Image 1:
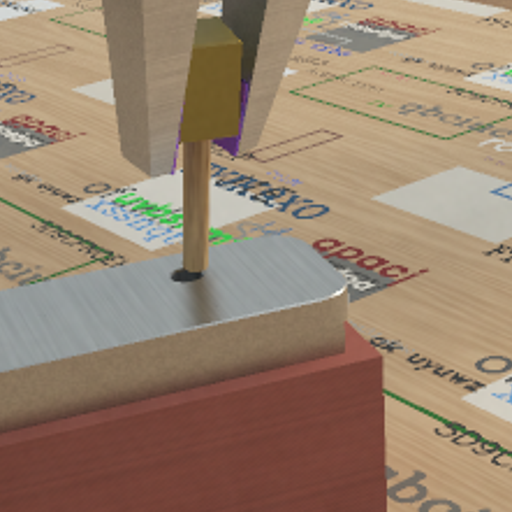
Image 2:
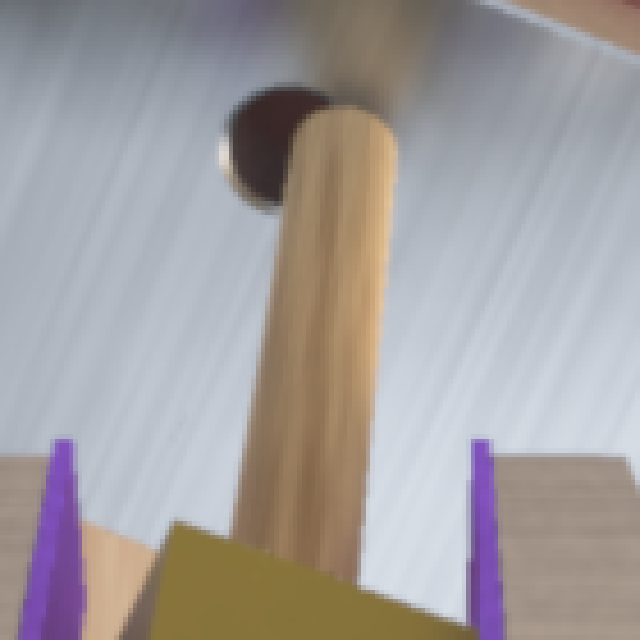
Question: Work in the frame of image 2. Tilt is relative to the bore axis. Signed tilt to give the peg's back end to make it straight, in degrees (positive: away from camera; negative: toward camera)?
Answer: -10°
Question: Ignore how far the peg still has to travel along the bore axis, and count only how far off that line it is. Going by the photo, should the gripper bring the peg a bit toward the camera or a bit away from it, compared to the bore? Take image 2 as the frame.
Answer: A bit away from the camera, 1 mm.
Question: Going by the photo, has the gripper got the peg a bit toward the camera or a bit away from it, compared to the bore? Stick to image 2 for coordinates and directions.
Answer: A bit toward the camera, 1 mm.
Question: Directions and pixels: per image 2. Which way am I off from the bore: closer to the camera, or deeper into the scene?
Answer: Closer to the camera.
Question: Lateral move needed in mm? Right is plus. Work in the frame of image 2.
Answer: -3 mm
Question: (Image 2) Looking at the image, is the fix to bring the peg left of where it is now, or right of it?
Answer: The fix is to bring it left.
